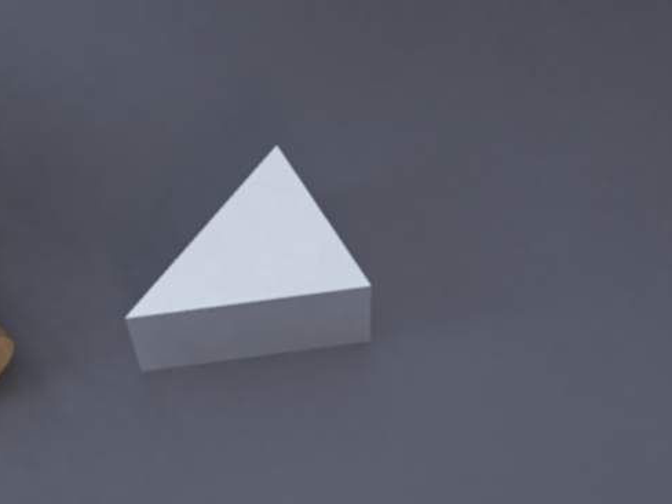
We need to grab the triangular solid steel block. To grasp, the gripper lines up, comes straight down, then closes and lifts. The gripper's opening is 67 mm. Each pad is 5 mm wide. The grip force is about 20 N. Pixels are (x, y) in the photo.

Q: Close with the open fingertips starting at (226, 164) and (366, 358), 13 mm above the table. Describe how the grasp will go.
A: It's held firmly, and lifts cleanly.
